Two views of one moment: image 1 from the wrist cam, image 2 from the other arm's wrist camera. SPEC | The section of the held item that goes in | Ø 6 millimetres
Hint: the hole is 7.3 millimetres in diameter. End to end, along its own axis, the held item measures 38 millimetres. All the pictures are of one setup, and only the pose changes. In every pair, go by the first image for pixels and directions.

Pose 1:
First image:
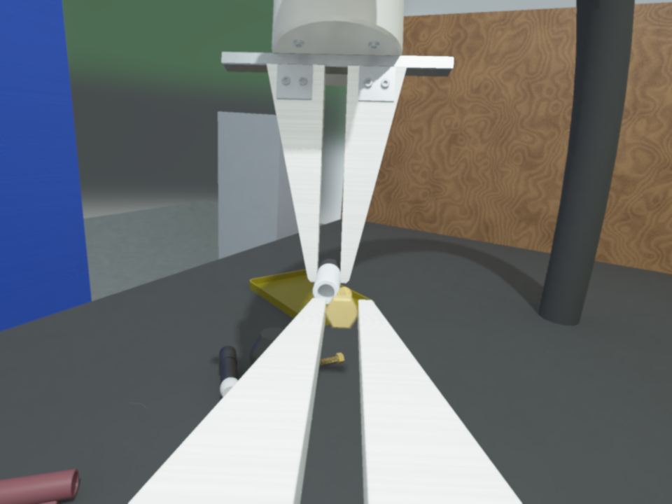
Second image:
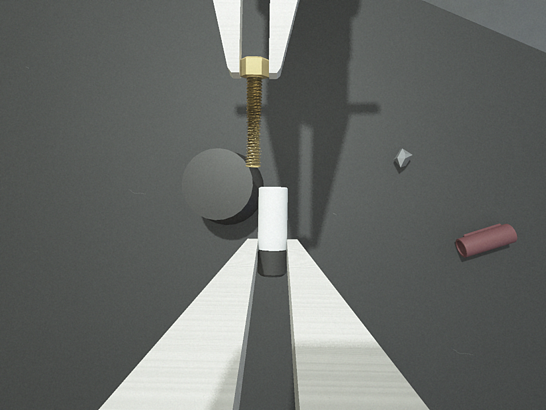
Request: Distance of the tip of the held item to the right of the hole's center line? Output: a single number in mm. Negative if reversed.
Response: 7.5
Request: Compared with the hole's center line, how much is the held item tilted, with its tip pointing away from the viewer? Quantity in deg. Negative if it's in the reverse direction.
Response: 11
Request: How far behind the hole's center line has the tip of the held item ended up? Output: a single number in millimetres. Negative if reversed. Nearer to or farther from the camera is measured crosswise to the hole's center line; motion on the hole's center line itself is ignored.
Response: -2.8

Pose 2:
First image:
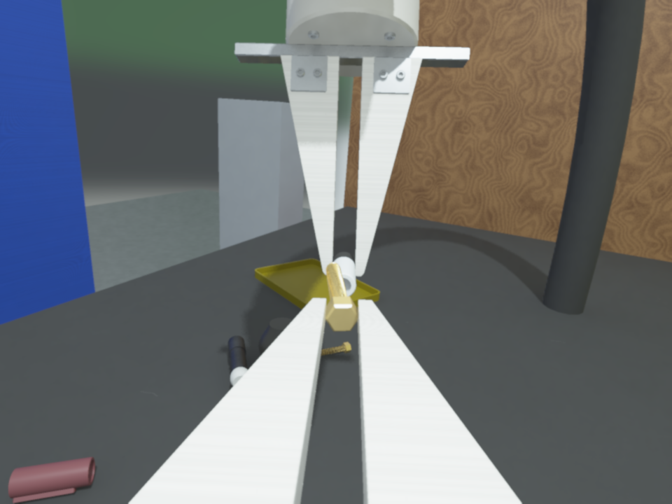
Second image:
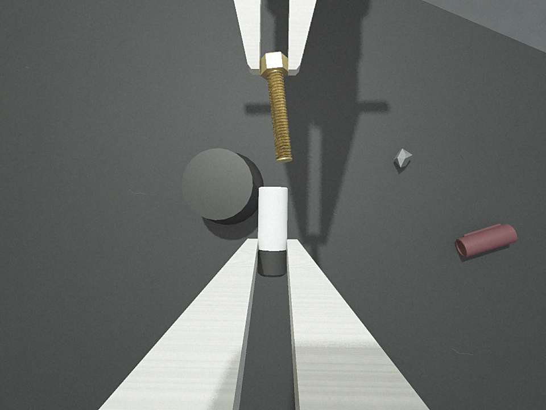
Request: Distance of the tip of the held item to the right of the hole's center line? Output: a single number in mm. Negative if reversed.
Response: -4.5
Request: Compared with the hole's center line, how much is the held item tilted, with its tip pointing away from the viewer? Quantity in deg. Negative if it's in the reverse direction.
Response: -5
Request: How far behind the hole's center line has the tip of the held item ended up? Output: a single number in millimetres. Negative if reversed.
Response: -10.1

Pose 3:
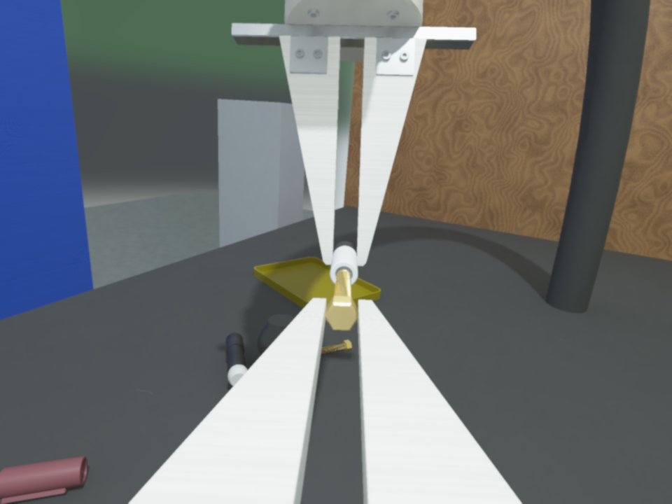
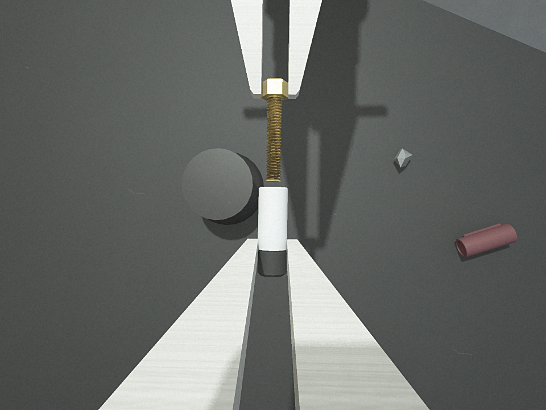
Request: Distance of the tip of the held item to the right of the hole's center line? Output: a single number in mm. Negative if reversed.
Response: 0.0
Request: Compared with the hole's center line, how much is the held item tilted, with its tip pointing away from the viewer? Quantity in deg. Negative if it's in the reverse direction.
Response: 0
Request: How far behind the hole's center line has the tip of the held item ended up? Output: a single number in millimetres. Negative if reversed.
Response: 0.0

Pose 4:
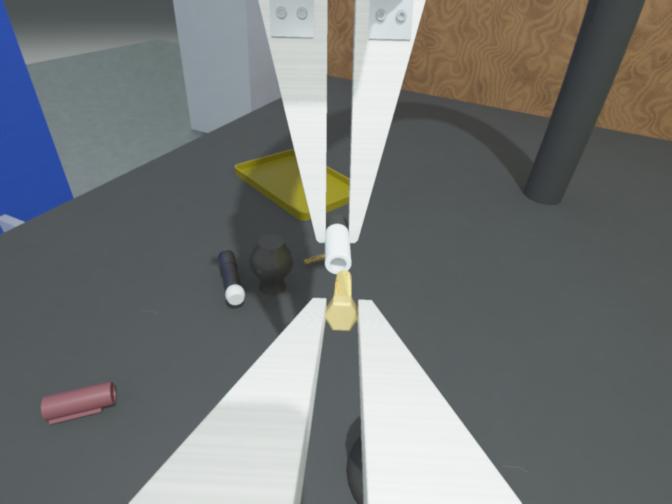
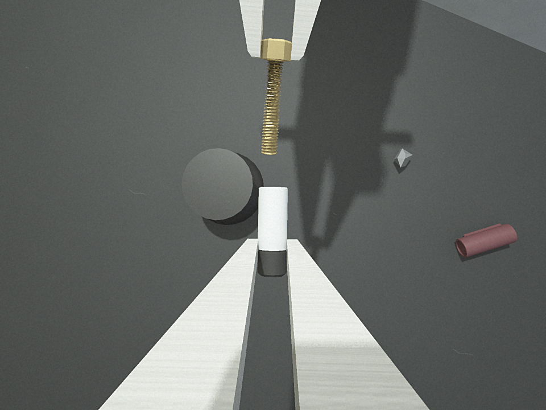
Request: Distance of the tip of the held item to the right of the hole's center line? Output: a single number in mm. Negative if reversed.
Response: 2.1
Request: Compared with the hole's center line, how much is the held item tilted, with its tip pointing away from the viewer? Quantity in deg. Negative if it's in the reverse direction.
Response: 20
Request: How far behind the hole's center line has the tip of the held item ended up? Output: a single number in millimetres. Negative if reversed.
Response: -3.4

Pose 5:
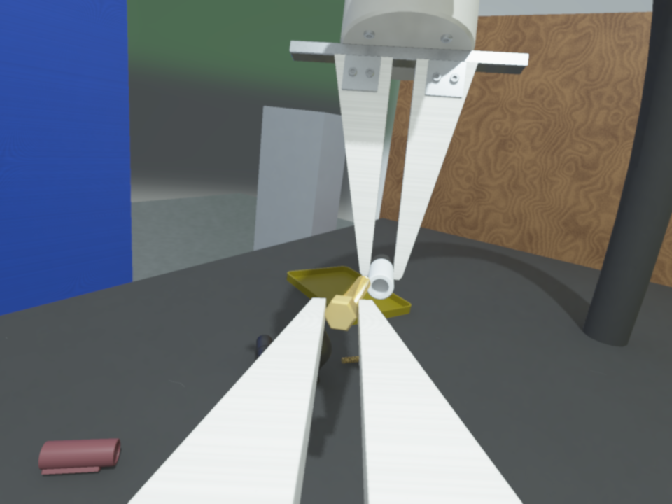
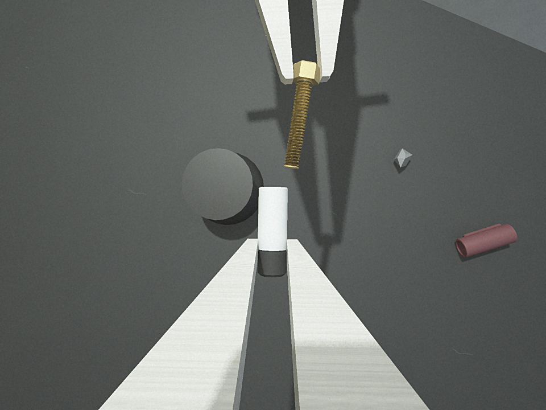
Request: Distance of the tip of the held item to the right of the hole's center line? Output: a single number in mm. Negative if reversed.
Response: -6.7
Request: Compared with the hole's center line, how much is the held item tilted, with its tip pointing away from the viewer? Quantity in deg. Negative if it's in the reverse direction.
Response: 2
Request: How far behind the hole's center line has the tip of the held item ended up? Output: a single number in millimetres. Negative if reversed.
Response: -3.2
